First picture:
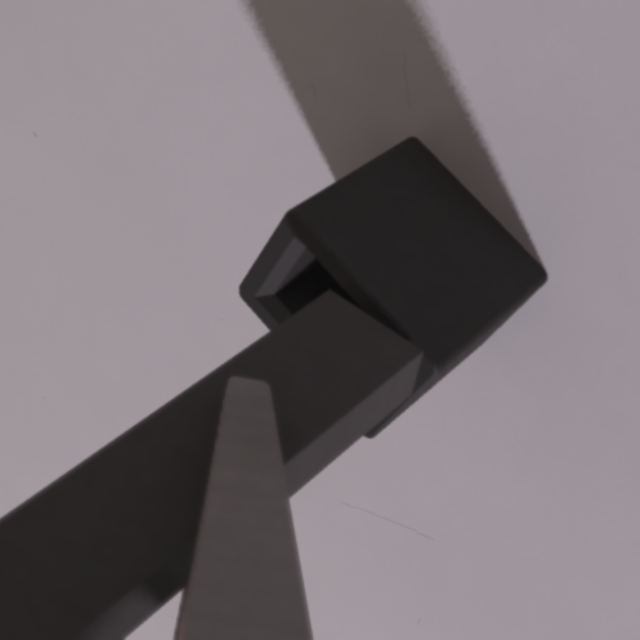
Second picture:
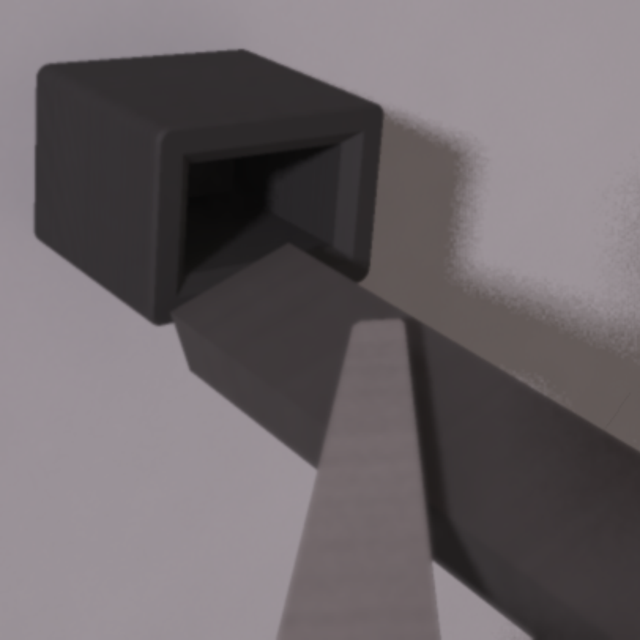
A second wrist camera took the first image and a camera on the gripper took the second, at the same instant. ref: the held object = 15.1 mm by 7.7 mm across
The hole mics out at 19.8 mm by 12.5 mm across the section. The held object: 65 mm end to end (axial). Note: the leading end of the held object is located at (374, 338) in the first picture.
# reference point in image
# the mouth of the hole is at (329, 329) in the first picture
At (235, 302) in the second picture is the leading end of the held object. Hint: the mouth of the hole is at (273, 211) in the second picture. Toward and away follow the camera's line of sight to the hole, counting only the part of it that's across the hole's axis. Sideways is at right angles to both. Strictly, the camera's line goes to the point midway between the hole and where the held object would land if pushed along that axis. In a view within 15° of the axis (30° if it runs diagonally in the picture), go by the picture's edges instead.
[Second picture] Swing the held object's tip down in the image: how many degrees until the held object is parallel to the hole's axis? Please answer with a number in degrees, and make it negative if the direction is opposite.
1

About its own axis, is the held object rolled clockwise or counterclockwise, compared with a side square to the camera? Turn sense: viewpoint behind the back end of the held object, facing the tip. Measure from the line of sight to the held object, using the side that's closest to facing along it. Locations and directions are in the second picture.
clockwise

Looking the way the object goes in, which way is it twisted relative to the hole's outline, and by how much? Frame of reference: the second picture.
Counterclockwise, 20°

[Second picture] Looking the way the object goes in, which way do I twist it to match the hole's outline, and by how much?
Clockwise, 20°
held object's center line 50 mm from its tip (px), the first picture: (74, 569)
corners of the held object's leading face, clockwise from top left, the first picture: (338, 295), (420, 349), (411, 382), (331, 328)
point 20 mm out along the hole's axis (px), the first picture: (228, 402)
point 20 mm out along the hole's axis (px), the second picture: (387, 274)
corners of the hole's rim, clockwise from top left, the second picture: (196, 168), (350, 147), (341, 250), (191, 280)
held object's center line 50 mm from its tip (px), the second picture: (568, 530)
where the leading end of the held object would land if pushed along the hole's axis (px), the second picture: (222, 294)
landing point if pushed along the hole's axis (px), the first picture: (386, 329)
